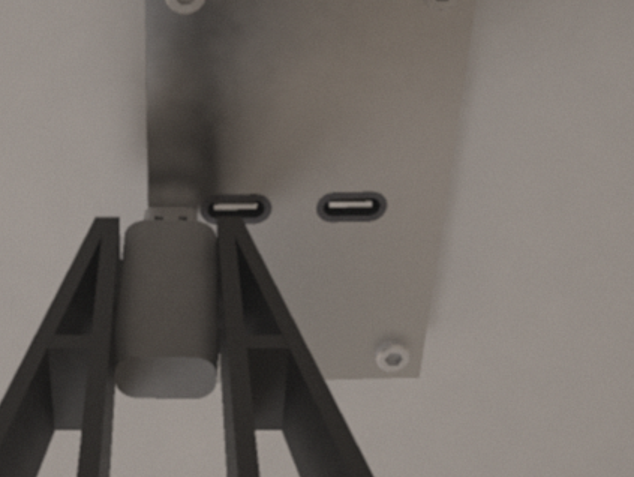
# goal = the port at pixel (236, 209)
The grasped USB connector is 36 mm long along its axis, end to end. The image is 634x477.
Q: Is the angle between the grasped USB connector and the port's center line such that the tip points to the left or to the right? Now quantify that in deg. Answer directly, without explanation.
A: 4° right
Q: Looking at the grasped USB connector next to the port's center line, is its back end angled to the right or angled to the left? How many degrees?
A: 4° left
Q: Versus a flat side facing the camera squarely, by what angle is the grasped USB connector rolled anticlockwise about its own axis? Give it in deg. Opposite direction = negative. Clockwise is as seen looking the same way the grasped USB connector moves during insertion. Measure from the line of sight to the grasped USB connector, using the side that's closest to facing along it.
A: 2
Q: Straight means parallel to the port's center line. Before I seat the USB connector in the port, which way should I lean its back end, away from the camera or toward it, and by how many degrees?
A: Toward the camera, by 4 degrees.
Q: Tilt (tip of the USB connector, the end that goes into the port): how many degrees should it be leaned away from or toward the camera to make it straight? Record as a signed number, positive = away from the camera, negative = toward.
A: 4°
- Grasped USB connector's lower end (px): (171, 212)
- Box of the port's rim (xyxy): [207, 200, 264, 218]
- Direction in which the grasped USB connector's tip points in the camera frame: [0.02, -0.55, 0.84]
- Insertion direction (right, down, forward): [-0.04, -0.48, 0.88]
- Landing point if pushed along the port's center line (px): (170, 211)
